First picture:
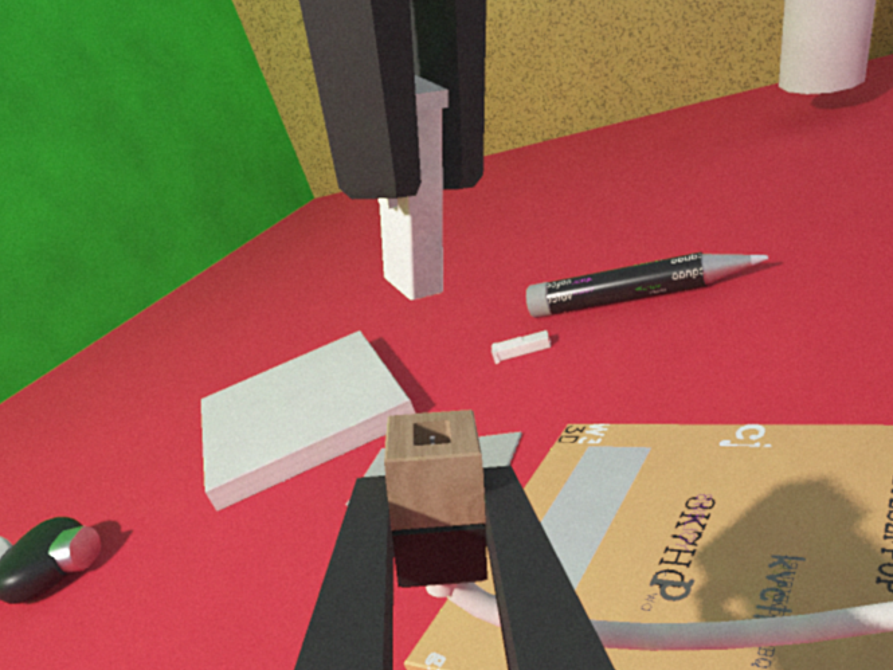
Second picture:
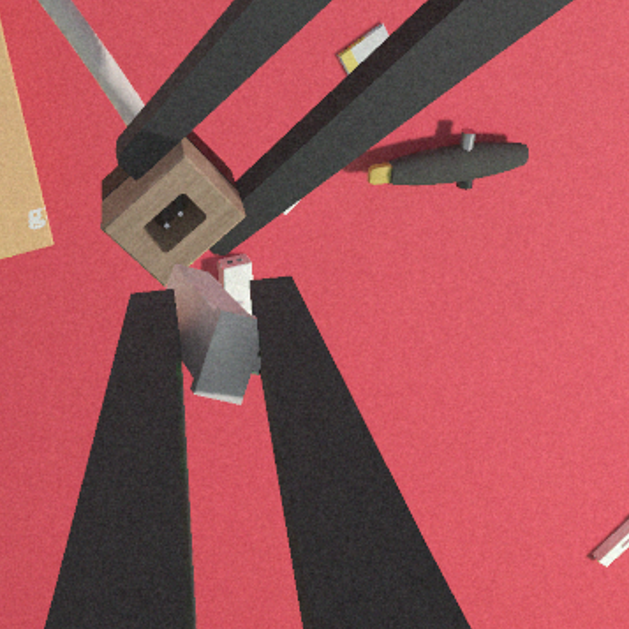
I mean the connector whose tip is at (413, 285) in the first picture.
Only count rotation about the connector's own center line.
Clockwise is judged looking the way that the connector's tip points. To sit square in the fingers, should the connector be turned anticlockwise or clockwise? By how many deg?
Anticlockwise, 25°
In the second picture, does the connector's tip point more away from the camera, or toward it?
Away
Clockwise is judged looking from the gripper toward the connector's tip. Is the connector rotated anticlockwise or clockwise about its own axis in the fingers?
Clockwise
